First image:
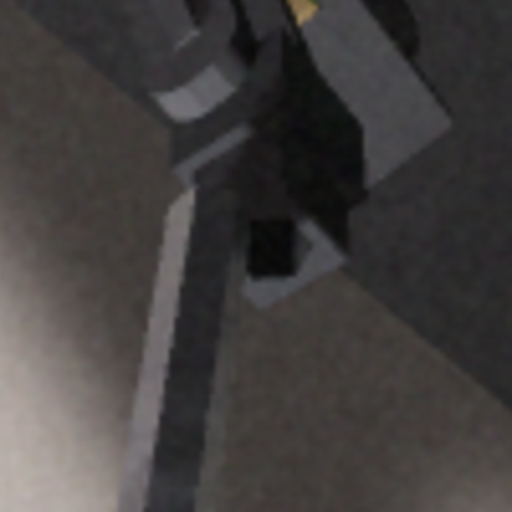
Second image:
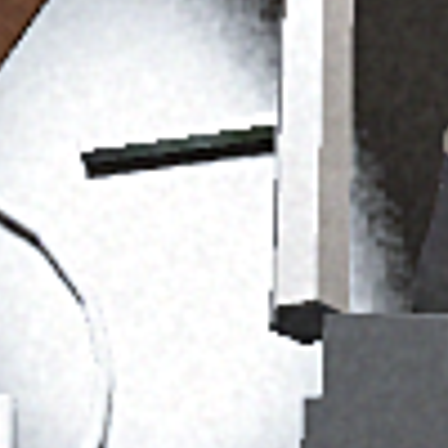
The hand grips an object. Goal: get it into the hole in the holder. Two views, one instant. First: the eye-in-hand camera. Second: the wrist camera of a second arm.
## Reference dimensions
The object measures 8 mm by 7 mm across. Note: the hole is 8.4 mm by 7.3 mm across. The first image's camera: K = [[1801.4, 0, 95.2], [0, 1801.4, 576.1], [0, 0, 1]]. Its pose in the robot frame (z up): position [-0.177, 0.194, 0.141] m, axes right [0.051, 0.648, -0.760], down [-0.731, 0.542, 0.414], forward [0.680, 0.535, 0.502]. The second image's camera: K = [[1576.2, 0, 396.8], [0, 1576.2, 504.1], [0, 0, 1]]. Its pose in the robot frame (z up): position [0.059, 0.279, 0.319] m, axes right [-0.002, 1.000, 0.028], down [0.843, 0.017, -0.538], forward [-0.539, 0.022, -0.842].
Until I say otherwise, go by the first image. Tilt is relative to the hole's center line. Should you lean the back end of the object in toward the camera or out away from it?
toward

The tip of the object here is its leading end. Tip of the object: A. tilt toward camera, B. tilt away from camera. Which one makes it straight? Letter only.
B

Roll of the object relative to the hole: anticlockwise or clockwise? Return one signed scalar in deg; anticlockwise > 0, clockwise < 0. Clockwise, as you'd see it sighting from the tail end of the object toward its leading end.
-18

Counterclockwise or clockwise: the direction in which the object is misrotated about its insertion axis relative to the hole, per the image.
clockwise

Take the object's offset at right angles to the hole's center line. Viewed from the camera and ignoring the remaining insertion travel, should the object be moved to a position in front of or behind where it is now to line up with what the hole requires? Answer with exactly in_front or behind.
behind

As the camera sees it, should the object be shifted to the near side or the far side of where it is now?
the far side

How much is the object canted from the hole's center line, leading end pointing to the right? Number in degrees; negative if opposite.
5

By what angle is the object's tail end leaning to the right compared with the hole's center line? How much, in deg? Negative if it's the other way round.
-5
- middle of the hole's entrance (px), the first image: (270, 249)
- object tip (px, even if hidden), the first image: (211, 212)
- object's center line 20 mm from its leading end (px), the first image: (189, 359)
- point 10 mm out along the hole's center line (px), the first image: (271, 314)
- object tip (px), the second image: (308, 326)
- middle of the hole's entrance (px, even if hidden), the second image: (389, 347)
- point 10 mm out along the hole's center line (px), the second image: (389, 266)
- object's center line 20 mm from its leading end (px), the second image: (312, 155)
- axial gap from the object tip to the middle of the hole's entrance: 1 mm
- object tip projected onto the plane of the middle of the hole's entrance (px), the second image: (307, 337)
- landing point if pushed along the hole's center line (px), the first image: (211, 204)
